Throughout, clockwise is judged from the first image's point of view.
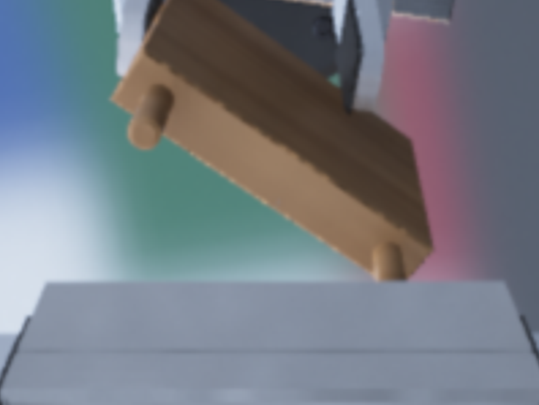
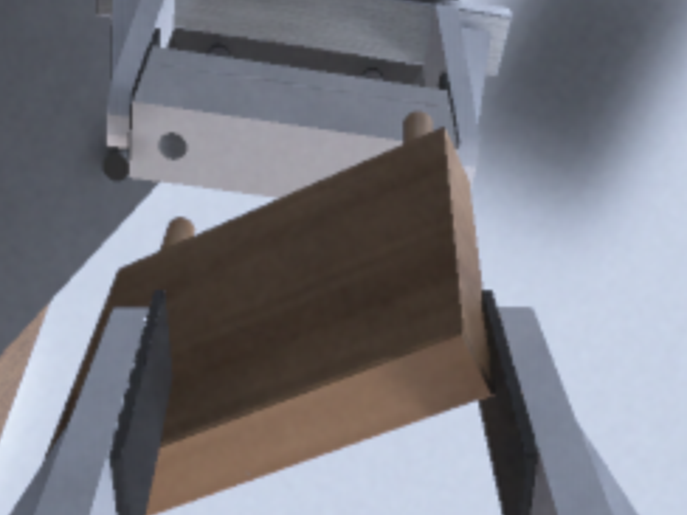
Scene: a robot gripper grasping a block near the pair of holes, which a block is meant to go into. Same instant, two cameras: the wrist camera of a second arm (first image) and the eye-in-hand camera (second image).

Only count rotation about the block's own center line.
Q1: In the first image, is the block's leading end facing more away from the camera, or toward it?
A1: toward
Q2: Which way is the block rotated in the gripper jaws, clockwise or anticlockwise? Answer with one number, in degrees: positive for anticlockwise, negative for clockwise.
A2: -27
